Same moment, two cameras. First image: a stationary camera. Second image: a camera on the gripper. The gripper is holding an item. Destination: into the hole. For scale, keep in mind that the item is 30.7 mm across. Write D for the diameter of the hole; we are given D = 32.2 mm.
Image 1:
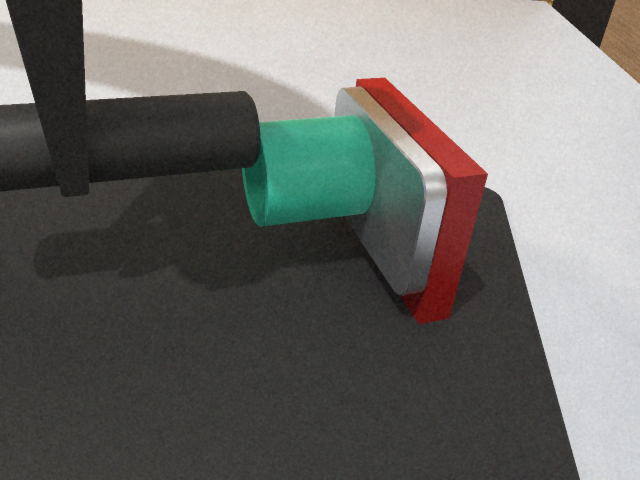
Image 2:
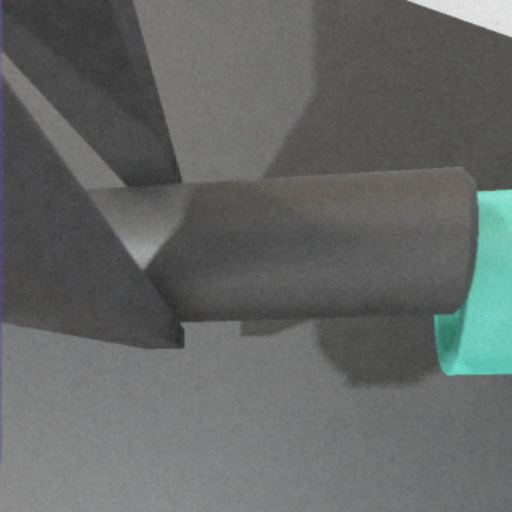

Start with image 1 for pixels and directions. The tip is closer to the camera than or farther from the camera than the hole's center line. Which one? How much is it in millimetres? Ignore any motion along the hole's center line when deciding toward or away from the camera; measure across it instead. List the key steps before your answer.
Image 1: tip at [251, 129], hole at [253, 175]
Image 2: tip at [464, 242], hole at [448, 287]
Let g be the gap along the axis, d the offset away from image 1's camera, and s the offset downward in image 1
s ≈ -18.8 mm
In image 1 it looks -1.2 mm out along the axis: 0.97 g + 0.23 d + 0.01 s = -1.2
In image 2 it looks -9.3 mm across the axis (down is positive): -0.73 d + 0.69 s = -9.3
Solving: g = 0.1 mm, d = -5.0 mm
=> closer, 5.0 mm
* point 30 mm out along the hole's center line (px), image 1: [181, 182]
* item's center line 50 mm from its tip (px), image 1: [124, 139]
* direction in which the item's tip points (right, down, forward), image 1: [0.94, -0.13, 0.32]
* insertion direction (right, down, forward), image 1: [0.94, -0.13, 0.32]
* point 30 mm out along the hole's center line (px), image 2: [327, 291]
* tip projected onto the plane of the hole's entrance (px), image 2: [465, 242]
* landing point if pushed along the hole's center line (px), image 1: [252, 129]

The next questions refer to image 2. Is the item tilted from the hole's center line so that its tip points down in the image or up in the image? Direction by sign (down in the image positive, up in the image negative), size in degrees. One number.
0

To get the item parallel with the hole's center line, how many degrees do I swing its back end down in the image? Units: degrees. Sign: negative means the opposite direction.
0

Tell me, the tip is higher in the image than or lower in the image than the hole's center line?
higher

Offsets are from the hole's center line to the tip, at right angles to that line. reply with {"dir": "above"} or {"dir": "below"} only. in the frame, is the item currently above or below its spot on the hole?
{"dir": "above"}
